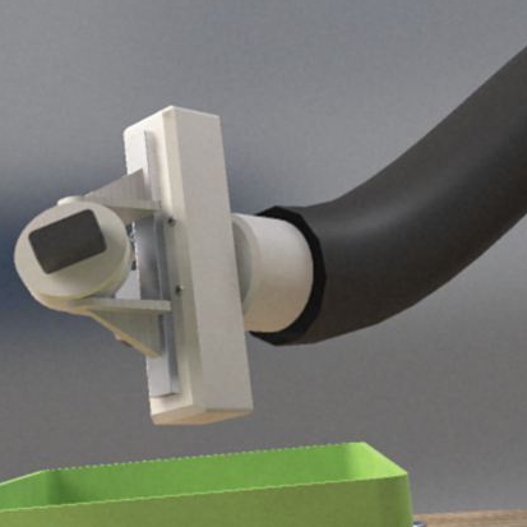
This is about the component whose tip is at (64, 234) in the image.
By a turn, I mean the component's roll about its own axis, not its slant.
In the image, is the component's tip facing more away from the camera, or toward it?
Toward
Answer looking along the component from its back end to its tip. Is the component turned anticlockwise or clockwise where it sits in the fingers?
Clockwise
